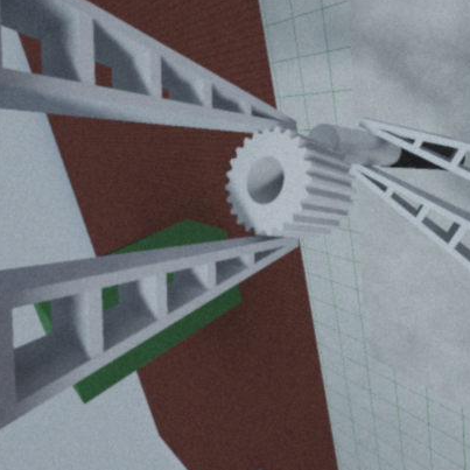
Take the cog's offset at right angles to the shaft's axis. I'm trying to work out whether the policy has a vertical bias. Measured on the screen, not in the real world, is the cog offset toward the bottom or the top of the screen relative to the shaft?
Bottom

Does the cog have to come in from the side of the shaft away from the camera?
No

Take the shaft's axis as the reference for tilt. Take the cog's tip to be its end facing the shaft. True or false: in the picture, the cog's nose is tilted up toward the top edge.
False

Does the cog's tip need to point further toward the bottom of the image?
No
